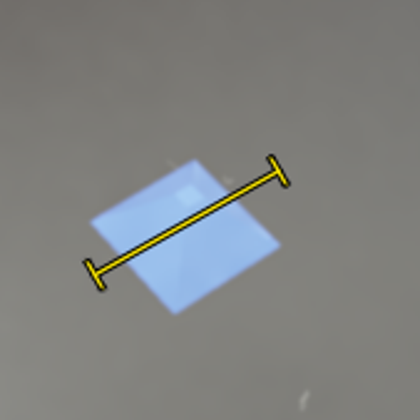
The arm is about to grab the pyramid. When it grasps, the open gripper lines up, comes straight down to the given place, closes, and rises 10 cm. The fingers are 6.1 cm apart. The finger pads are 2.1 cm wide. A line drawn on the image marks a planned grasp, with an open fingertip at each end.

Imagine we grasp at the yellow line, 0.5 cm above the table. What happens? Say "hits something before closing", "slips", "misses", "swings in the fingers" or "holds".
slips
